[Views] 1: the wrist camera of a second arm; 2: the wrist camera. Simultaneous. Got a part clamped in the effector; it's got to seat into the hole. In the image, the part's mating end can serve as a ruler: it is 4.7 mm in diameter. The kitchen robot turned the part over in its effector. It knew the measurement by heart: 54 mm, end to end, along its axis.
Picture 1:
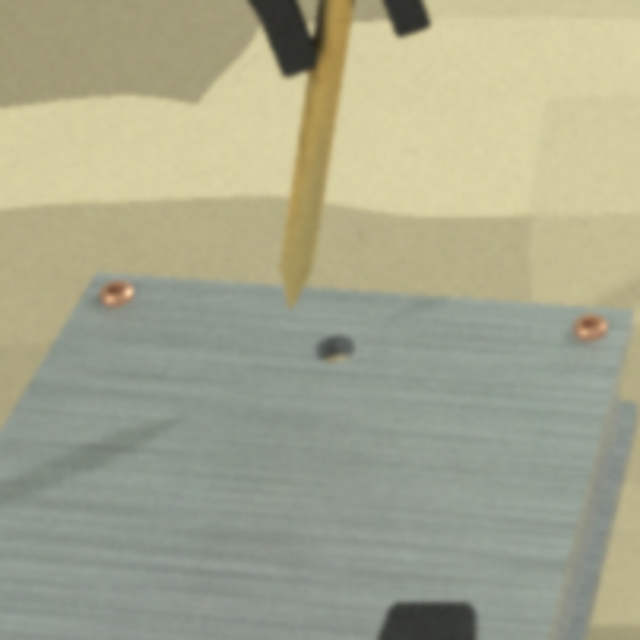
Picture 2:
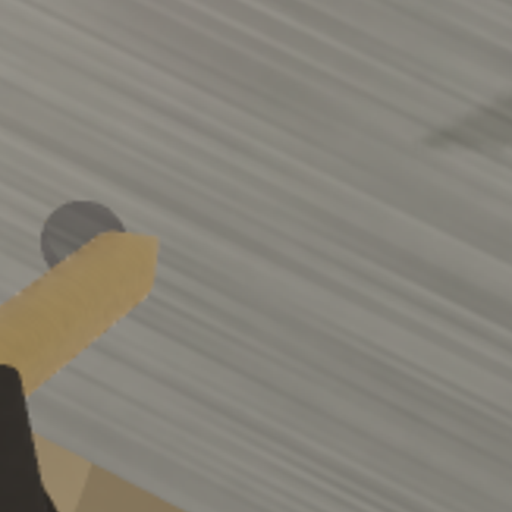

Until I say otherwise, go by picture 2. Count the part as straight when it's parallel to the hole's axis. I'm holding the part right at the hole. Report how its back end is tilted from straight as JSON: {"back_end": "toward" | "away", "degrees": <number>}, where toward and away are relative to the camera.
{"back_end": "away", "degrees": 4}
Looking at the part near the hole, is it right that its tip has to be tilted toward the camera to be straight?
No
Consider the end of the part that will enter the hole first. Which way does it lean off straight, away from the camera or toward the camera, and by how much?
Toward the camera, 4°
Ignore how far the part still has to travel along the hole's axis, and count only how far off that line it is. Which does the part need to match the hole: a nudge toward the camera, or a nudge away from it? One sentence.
It needs a nudge away from the camera.
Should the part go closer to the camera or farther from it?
Farther
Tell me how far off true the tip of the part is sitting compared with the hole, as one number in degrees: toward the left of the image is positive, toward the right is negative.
-14°
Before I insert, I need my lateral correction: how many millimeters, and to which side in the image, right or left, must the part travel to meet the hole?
4.3 mm, left
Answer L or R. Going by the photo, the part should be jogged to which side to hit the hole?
L
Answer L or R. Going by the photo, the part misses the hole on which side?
R
